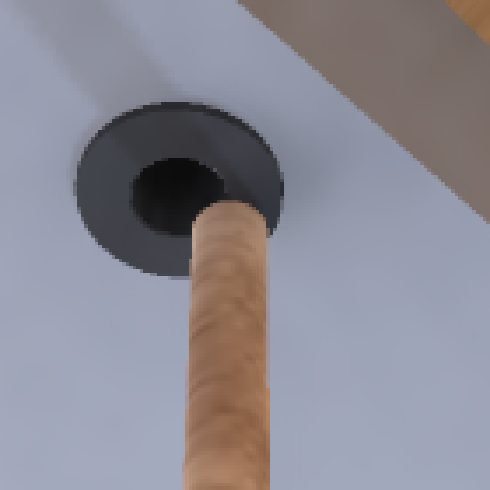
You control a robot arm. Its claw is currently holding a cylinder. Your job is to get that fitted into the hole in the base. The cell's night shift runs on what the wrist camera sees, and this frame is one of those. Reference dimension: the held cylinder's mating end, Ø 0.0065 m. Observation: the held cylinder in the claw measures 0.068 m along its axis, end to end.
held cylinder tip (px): (230, 231)
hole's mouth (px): (179, 198)
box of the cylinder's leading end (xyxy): [192, 201, 267, 261]
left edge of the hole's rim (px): (131, 196)
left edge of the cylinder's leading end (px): (192, 230)
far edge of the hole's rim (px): (178, 236)
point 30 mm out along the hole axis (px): (168, 458)
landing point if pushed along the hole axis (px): (230, 222)
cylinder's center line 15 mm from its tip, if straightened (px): (228, 354)
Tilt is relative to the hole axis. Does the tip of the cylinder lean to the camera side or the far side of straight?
It leans to the far side, by 2°.
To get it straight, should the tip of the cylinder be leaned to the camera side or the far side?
Lean it 2° to the camera side.
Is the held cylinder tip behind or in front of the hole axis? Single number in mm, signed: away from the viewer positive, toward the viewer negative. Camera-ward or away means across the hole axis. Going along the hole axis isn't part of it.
+2.3
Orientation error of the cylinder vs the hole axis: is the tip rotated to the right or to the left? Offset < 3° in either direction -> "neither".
neither
